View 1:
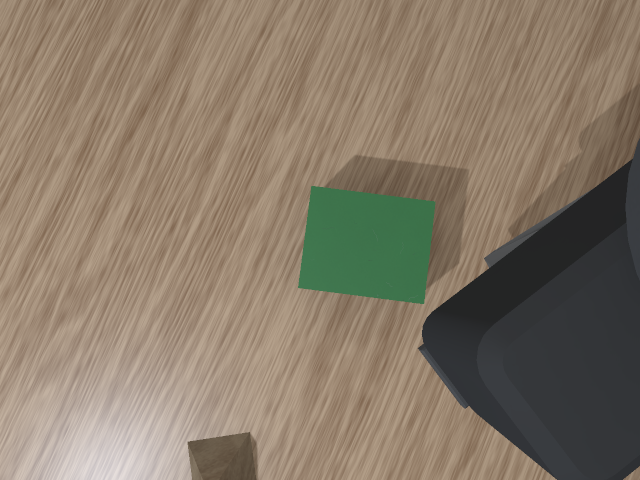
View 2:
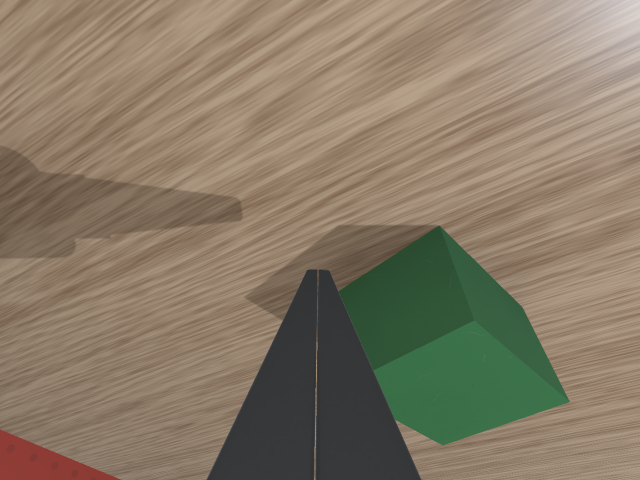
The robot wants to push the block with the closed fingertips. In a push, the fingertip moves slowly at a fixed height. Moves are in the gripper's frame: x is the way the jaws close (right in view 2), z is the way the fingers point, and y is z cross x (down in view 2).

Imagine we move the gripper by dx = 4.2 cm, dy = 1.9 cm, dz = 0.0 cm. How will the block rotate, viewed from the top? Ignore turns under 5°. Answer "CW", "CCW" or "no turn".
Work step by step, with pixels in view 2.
The push goes from [318, 277] to [459, 324].
In view 2, it goes mostly right.
The center of mass is at [441, 342]. Projected to the push's height, it's at [448, 369].
The push's line passes above the center of mass.
Pushing right, above the center of mass, turns it clockwise.
Answer: CW
